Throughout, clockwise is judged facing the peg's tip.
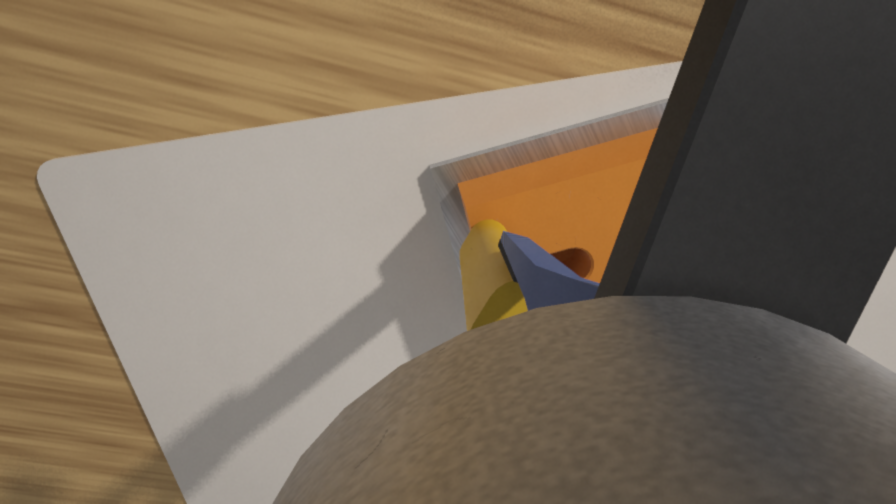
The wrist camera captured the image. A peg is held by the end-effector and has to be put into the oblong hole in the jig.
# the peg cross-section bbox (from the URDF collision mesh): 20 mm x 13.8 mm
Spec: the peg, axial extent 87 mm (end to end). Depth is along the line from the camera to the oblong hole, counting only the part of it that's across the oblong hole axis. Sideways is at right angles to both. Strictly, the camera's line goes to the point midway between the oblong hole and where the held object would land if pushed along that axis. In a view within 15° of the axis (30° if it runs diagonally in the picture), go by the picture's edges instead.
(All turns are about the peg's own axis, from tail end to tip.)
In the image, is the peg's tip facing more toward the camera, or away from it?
away

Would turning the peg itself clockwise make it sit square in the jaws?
yes
